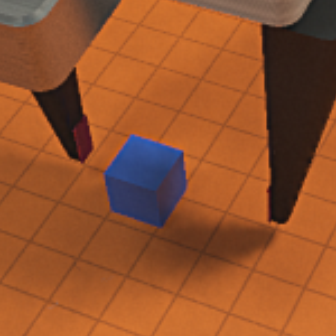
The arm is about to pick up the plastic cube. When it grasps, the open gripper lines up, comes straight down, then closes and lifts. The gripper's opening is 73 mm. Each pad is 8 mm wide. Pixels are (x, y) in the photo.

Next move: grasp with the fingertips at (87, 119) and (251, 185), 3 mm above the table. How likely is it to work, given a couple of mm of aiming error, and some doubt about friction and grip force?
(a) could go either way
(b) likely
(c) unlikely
c
